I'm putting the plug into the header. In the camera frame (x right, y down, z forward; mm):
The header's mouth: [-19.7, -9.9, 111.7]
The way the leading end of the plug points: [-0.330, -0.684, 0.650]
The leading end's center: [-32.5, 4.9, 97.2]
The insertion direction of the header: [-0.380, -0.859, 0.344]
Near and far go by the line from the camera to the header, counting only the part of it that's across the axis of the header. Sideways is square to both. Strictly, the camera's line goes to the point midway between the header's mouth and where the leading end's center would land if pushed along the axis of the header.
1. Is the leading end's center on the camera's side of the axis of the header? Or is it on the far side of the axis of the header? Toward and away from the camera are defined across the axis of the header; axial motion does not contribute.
camera's side
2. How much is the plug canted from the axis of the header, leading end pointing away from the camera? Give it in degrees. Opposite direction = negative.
20
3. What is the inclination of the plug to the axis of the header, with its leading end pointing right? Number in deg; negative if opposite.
3
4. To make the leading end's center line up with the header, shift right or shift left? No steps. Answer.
right
